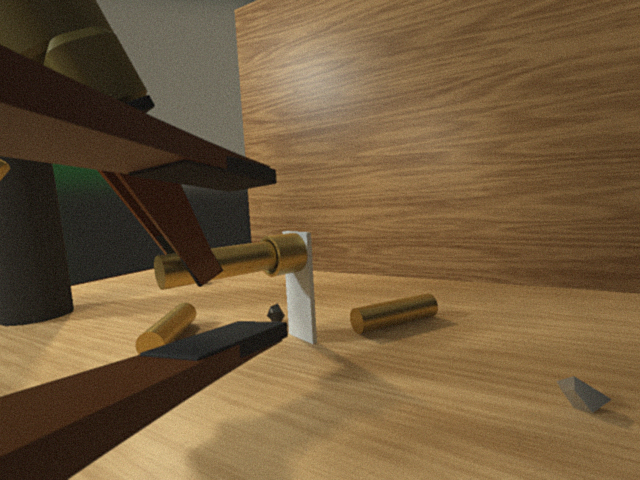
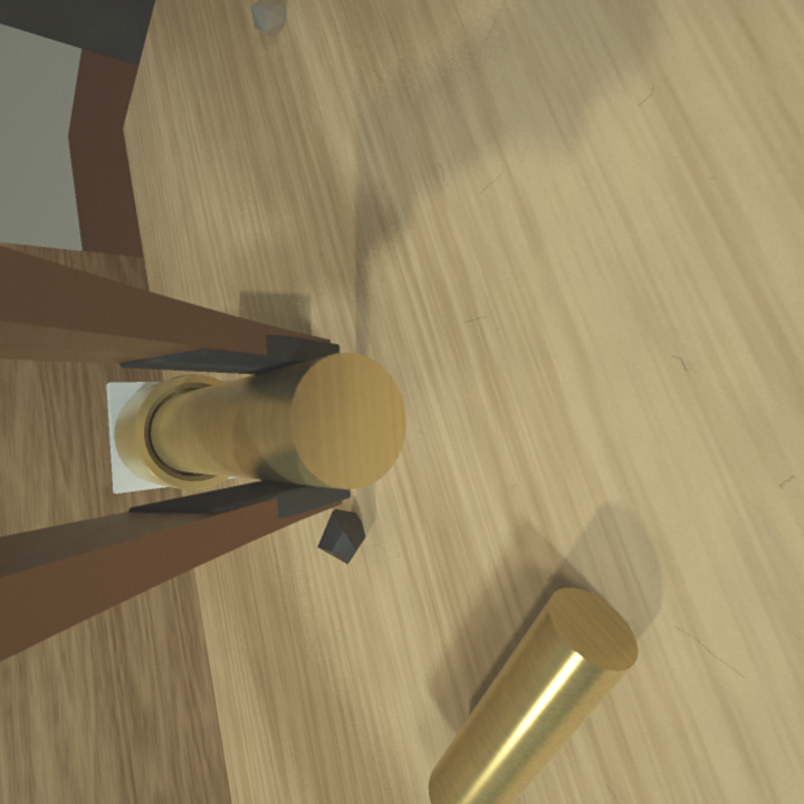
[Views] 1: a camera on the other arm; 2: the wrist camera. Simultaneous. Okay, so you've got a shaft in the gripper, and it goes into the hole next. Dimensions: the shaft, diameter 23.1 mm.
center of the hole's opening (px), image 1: (268, 256)
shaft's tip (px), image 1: (268, 255)
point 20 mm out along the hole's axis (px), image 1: (246, 260)
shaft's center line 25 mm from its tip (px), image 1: (240, 259)
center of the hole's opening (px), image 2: (197, 431)
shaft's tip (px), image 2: (193, 431)
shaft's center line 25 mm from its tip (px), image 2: (224, 429)
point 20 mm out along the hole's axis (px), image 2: (221, 429)
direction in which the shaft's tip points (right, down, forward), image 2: [-0.61, 0.07, 0.79]
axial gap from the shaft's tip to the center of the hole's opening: 0.2 mm
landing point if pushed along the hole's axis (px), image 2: (193, 431)
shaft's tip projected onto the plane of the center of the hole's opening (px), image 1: (268, 255)

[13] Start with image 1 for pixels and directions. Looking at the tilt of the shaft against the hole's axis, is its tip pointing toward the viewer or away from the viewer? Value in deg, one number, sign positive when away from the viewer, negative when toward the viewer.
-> 0

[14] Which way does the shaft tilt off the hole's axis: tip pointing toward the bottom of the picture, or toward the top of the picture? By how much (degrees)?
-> 0 deg

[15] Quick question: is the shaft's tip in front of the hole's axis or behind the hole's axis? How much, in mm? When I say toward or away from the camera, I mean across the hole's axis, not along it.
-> 0.2 mm in front

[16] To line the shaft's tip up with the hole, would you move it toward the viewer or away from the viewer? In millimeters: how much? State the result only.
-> 0.2 mm away

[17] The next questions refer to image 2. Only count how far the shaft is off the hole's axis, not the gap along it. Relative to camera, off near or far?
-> Near
